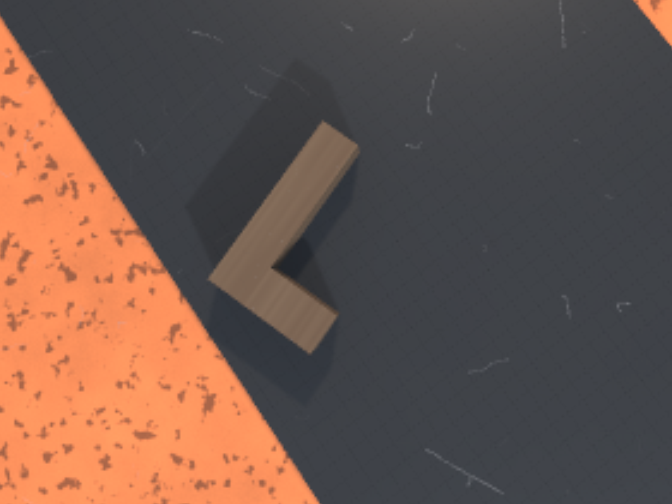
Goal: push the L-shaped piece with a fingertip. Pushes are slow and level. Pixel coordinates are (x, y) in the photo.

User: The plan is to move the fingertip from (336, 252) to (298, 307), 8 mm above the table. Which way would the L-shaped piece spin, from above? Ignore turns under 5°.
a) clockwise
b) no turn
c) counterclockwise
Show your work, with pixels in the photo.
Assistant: In the photo, it goes mostly down.
The center of mass is at (288, 241).
The push's line passes right of the center of mass.
Pushing down, right of the center of mass, turns it clockwise.
Answer: a
